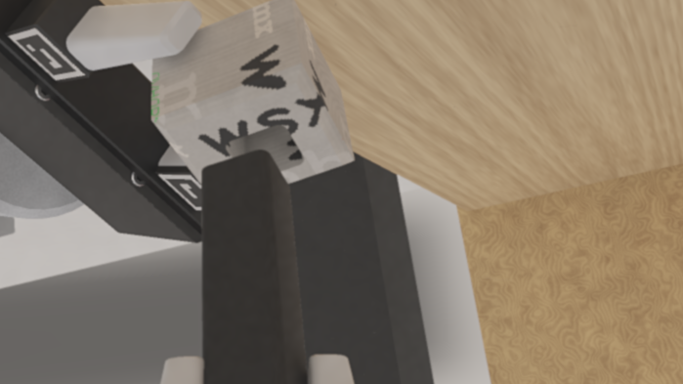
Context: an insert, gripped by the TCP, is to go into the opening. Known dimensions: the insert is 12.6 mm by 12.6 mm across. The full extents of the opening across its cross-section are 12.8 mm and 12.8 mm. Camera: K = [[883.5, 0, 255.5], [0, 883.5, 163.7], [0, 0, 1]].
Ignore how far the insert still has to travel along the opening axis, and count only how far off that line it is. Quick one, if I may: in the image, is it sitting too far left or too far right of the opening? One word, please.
left
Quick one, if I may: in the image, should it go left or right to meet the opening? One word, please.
right
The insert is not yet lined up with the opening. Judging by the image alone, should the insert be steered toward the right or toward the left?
Toward the right
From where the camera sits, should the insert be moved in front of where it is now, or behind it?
behind
